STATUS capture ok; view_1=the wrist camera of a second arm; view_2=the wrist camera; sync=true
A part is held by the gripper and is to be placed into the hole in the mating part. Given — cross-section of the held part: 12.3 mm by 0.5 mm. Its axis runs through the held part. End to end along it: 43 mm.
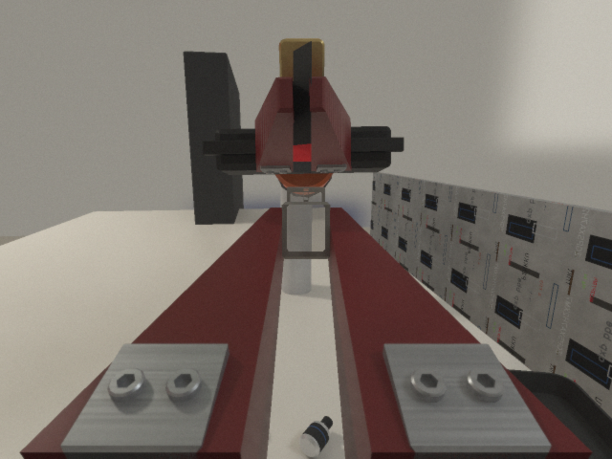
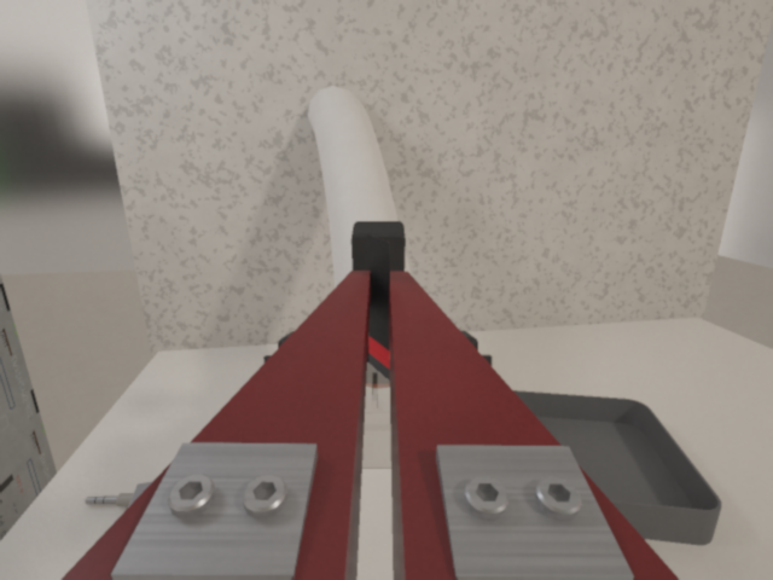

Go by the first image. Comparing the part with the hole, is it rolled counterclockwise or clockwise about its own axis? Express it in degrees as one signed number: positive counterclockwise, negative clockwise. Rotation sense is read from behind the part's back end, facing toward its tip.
+31
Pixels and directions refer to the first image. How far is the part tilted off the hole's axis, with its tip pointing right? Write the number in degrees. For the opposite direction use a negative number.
0
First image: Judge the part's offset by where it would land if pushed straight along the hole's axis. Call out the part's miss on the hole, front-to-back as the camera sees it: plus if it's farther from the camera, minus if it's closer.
+1.0 mm
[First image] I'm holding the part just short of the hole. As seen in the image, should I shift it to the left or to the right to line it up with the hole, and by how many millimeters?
To the right, 1.6 mm
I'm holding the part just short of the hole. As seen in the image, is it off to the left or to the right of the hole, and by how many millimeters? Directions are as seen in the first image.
To the left, 1.6 mm
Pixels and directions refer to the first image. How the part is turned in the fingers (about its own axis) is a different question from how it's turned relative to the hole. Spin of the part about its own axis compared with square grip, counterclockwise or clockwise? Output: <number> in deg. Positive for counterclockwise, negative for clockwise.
+31
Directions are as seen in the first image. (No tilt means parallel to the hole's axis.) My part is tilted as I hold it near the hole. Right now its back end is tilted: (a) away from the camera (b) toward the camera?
b
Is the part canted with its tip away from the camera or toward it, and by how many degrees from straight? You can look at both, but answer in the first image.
Tip away from the camera, 9°
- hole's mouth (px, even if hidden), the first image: [305, 189]
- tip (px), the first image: [301, 172]
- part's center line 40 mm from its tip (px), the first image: [301, 55]
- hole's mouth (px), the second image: [374, 385]
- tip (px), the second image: [379, 371]
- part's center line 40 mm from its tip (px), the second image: [378, 248]
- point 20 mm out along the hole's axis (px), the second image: [374, 334]
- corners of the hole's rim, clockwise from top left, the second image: [372, 371], [377, 371], [377, 399], [371, 399]
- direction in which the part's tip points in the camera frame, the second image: [0.00, 0.94, 0.34]
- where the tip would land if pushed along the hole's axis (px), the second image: [379, 387]
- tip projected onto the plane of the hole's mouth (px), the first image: [301, 190]
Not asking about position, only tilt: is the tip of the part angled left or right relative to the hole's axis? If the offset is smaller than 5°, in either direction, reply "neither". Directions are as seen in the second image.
neither
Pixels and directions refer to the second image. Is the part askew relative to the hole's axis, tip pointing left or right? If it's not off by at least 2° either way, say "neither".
neither
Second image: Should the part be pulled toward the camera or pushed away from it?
pushed
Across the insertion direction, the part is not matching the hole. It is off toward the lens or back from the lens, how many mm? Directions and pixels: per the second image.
Toward the lens, 1.0 mm.
